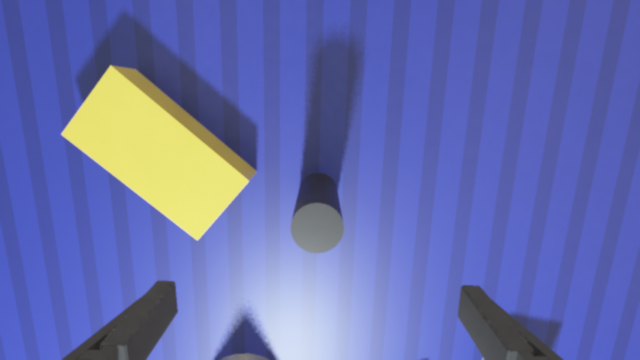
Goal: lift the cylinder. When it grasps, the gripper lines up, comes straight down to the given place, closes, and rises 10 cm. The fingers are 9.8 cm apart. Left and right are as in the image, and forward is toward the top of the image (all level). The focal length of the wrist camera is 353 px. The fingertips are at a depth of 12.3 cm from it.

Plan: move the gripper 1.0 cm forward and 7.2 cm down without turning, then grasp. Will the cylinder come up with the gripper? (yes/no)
yes

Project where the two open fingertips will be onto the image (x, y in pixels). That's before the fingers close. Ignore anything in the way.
(228, 206) and (409, 209)
